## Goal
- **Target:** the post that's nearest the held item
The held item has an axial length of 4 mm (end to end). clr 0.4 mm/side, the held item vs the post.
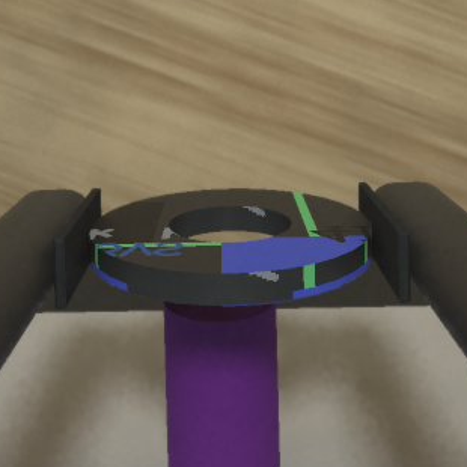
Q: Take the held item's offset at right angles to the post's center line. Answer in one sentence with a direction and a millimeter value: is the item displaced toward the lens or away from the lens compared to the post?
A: It is displaced 5.1 mm toward the lens.

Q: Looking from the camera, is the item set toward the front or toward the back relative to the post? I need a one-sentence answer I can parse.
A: It is set toward the front.

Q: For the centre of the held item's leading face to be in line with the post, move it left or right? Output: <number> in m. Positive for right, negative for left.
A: -0.0021
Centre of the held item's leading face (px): [230, 249]
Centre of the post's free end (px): [219, 297]
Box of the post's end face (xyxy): [163, 276, 275, 321]
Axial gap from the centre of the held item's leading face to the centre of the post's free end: 0.0098 m
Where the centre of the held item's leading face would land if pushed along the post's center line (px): [232, 309]
